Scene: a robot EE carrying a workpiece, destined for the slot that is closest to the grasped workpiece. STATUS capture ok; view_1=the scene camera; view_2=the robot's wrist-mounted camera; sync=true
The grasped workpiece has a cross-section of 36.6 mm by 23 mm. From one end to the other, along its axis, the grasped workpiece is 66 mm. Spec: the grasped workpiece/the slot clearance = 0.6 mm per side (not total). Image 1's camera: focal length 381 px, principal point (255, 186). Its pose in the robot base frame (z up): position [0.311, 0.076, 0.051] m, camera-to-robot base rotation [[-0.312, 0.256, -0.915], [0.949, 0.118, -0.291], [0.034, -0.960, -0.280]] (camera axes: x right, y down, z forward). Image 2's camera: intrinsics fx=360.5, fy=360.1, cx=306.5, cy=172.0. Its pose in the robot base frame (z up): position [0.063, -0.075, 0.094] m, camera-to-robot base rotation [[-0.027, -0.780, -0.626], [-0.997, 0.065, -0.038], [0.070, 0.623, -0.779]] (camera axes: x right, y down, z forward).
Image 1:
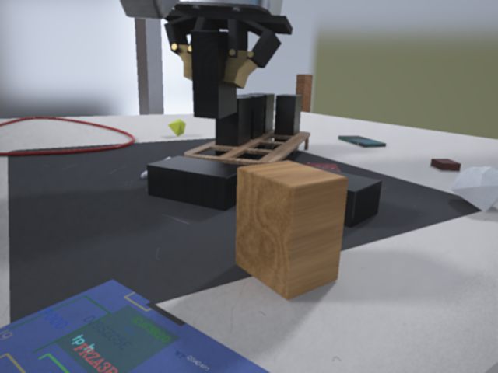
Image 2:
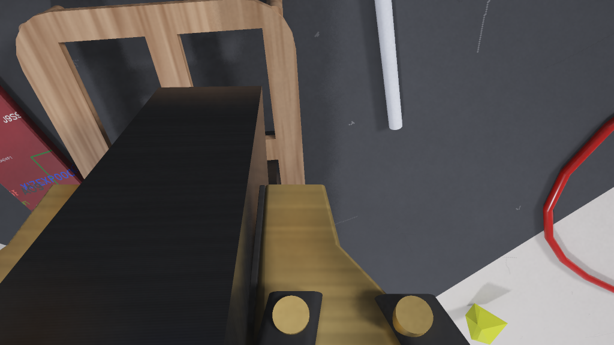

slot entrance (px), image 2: (231, 92)
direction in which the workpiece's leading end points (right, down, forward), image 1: [-0.02, 0.93, 0.36]
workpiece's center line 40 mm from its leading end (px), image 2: (185, 281)
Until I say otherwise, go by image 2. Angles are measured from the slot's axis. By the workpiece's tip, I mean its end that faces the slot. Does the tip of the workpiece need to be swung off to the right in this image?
No.
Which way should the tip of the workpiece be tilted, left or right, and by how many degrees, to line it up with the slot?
Left, 2 degrees
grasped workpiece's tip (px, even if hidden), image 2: (221, 154)
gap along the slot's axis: 31.0 mm
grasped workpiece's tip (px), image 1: (215, 114)
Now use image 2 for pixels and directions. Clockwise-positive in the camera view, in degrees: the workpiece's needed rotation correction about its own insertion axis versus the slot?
-3°
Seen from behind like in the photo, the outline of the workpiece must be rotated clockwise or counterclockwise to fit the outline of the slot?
counterclockwise
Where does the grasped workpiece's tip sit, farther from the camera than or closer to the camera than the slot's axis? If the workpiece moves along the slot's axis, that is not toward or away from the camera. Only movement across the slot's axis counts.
farther
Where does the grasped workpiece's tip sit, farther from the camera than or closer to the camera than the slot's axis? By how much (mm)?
farther, 2.2 mm
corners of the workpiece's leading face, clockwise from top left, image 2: (163, 89), (259, 87), (268, 207), (190, 209)
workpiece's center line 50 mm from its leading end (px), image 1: (215, 52)
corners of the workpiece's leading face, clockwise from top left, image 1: (194, 117), (213, 110), (235, 112), (218, 119)
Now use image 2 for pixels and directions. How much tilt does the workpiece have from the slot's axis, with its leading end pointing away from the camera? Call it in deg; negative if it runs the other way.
4
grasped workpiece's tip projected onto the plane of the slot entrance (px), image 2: (232, 98)
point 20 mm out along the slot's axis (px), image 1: (214, 128)
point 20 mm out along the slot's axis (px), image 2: (224, 124)
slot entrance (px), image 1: (214, 151)
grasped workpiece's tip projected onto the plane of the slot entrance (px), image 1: (215, 150)
